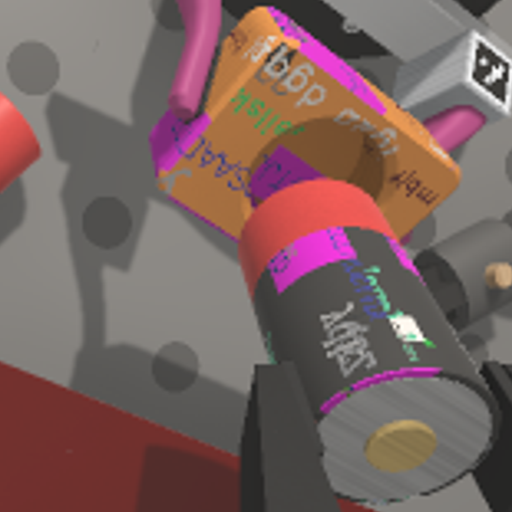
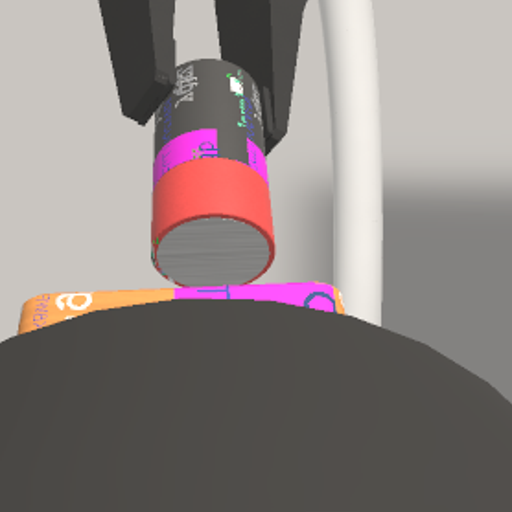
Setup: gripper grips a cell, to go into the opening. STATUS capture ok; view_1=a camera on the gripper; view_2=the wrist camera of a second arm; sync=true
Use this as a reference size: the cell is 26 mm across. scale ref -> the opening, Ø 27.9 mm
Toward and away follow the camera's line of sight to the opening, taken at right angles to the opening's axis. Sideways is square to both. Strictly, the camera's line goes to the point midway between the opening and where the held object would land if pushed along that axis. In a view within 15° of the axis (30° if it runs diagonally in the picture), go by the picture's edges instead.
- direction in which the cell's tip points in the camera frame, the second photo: [0.05, 0.78, -0.62]

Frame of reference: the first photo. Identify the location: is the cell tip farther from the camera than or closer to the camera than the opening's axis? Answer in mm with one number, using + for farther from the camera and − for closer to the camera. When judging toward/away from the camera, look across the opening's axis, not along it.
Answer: -5.8

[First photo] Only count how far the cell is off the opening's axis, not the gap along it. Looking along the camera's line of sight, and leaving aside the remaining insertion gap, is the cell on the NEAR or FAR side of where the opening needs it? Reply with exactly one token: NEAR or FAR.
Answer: NEAR
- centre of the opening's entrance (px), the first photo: (319, 188)
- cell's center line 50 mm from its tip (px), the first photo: (398, 443)
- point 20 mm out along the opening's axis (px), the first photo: (346, 239)
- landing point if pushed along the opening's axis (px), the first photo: (281, 180)
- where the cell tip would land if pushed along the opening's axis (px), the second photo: (217, 354)
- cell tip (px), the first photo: (309, 241)

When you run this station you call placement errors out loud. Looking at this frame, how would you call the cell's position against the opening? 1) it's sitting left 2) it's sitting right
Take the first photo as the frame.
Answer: 1

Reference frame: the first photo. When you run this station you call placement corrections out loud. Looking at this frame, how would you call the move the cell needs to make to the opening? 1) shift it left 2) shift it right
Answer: 2
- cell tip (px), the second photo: (213, 256)
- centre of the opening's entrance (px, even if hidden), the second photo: (174, 347)
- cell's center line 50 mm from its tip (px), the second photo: (207, 101)
